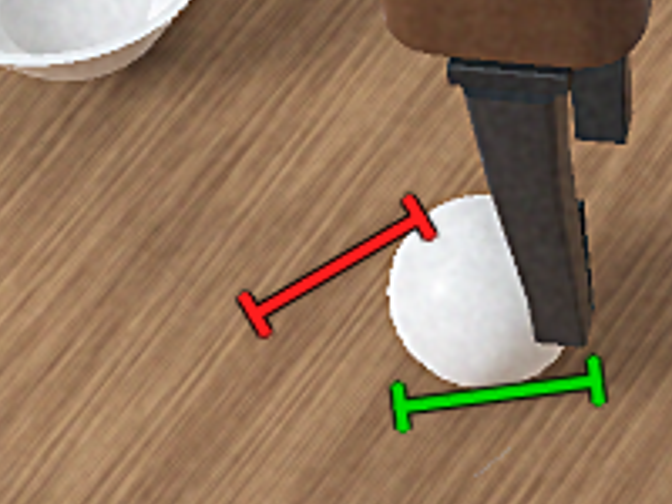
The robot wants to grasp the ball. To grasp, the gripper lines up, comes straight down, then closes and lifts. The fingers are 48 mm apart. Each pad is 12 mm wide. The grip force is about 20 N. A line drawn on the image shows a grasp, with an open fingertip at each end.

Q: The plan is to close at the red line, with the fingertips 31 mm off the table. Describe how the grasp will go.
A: A finger hits the ball on the way in.
